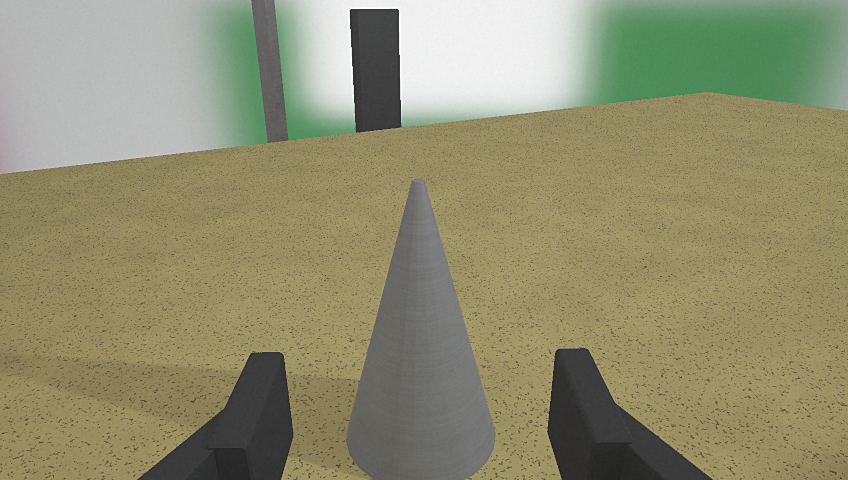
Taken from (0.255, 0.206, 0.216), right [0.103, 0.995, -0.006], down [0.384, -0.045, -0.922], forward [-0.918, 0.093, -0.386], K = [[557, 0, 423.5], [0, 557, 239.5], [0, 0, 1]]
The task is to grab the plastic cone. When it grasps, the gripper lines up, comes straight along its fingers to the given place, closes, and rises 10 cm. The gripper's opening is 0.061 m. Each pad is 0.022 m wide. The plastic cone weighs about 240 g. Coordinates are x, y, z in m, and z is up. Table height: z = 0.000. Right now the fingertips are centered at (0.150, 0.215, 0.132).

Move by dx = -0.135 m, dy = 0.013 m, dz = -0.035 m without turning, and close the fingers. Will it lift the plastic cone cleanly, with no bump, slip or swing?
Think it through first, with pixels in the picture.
Open fingertips: (358, 273) and (484, 272)
Their height above the table: 0.097 m
Way in: clear.
The fingers overlap it by 0.017 m from their tips.
Width at the pads: 0.035 m
Once gripped, the pads press on it about 15° from head-on.
Weight: about 240 g
Center of mass: (420, 373)
The pads can hold that.
Answer: Yes

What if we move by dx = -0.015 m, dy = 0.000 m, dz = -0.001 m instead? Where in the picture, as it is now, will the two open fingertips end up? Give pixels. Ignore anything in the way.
(296, 363) and (532, 360)

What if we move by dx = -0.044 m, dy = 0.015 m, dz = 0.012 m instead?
(353, 265) and (556, 263)

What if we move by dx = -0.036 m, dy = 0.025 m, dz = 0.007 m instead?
(390, 289) and (598, 287)
